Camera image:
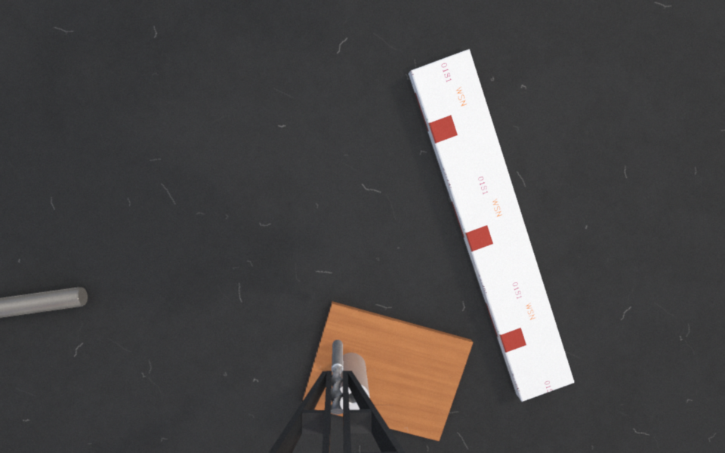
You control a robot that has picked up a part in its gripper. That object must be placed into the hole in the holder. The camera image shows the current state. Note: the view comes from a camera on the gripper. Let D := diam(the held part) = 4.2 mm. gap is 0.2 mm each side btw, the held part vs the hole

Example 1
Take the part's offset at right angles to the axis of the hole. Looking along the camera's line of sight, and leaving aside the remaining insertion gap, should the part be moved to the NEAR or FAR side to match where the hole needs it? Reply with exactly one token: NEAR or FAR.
FAR
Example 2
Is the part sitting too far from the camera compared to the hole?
No
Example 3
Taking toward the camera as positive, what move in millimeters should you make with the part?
-27 mm
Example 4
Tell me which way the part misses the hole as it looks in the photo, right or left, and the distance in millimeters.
Left, 6 millimeters
